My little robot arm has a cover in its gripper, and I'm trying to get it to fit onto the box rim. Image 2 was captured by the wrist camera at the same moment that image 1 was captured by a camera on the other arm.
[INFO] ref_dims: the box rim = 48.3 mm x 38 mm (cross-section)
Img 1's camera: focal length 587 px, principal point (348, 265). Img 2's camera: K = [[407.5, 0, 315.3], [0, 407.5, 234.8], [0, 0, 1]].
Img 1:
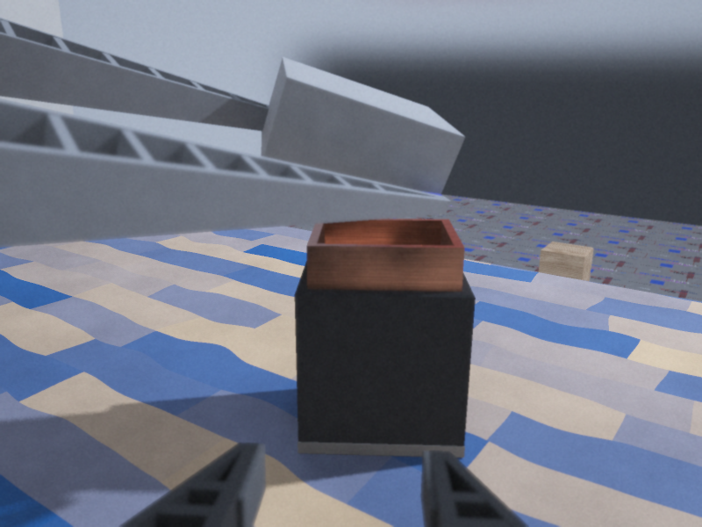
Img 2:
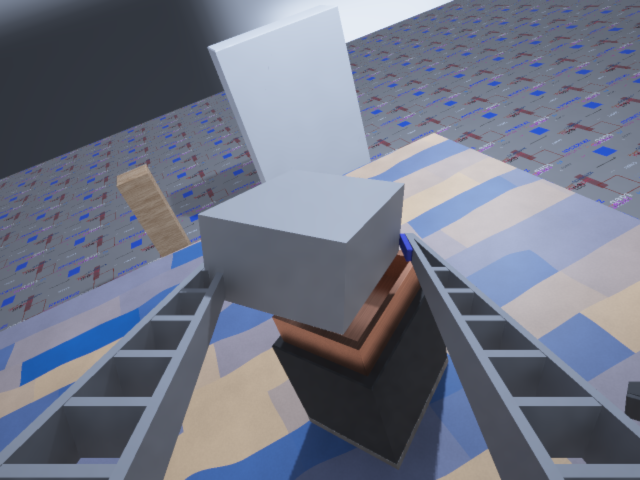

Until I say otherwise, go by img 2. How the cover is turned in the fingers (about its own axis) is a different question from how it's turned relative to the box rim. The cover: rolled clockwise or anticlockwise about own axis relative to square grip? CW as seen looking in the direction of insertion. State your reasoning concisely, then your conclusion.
Across its lower end, its midline runs from (257, 259) to (375, 286)
Square in the fingers, that would run from (247, 272) to (378, 272)
So it's rolled about 26° clockwise
So: Clockwise

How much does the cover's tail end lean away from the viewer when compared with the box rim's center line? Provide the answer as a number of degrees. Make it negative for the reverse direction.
10

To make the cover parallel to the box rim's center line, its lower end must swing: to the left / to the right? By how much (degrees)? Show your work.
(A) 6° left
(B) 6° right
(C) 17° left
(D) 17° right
Lower end at (312, 272)
20 mm back along its center line: (312, 215)
If it were straight, that would be at (295, 223)
The difference has a component of 19.3 px to the right
At about 3.27 px/mm, that's 19.3 / 3.27 = 5.9 mm
Its tail end leans asin(5.9 / 20) = 17° that way, so its lower end points to the left
So: D

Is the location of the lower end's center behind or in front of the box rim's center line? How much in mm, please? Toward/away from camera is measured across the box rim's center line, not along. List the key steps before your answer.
Img 2: lower end at (312, 272), box rim at (347, 284)
Img 1: lower end at (340, 171), box rim at (384, 231)
Let g be the gap along the axis, d the offset away from img 2's camera, and s the offset to the right in img 2
s ≈ -10.1 mm
In img 2 it looks 7.3 mm out along the axis: 0.74 g + 0.68 d + 0.03 s = 7.3
In img 1 it looks 19.2 mm out along the axis: 0.97 g + 0.18 d - 0.17 s = 19.2
Solving: g = 20.0 mm, d = -10.6 mm
So: In front, 10.6 mm

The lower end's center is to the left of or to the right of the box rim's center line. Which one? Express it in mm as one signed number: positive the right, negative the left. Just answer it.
-10.1

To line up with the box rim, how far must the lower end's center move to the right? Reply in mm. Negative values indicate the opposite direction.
10.1

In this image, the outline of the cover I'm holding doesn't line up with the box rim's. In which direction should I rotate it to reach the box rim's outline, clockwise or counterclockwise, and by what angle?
Clockwise, 11°.

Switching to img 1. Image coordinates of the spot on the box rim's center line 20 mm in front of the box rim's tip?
(385, 171)

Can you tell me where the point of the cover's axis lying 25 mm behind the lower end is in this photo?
(366, 97)

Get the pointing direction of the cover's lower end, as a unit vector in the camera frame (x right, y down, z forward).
[-0.33, 0.87, 0.38]

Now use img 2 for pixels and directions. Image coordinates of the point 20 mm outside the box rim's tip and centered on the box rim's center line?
(334, 244)

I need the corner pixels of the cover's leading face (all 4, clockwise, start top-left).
(207, 296), (293, 232), (398, 252), (343, 335)

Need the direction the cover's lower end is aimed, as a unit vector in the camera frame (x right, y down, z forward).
[0.00, 0.92, 0.40]

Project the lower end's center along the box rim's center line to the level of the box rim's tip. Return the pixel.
(327, 312)

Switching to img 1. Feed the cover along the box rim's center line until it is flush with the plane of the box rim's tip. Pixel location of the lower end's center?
(340, 231)

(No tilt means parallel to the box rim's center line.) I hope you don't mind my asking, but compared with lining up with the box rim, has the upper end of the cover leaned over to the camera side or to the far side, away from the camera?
Camera side

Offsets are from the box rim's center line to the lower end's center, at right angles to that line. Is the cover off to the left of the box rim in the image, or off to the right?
It's off to the left.
